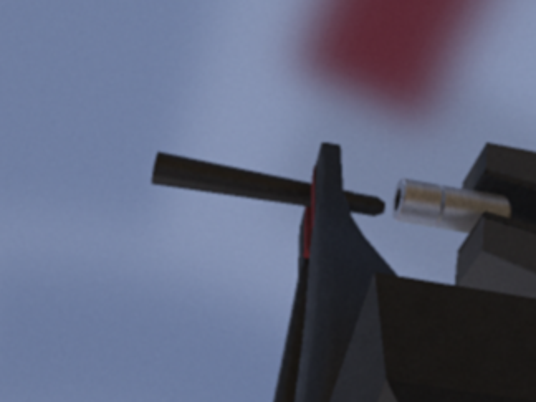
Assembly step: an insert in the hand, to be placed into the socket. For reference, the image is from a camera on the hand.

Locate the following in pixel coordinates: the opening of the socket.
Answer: (397, 199)

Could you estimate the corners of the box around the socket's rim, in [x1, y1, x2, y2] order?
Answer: [394, 188, 400, 209]

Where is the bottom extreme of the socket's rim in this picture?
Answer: (395, 209)

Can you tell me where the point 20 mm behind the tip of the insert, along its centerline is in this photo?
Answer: (289, 191)

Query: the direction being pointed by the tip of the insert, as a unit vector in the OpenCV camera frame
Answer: [0.98, 0.18, 0.12]

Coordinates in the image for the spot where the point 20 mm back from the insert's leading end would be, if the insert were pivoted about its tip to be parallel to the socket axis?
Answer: (289, 191)

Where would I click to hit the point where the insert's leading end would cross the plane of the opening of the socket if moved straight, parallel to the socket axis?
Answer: (398, 210)

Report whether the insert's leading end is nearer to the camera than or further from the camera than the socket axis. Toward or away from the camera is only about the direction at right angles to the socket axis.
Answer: nearer

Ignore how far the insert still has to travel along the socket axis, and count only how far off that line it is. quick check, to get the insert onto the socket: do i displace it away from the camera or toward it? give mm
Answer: away from the camera, 2.6 mm
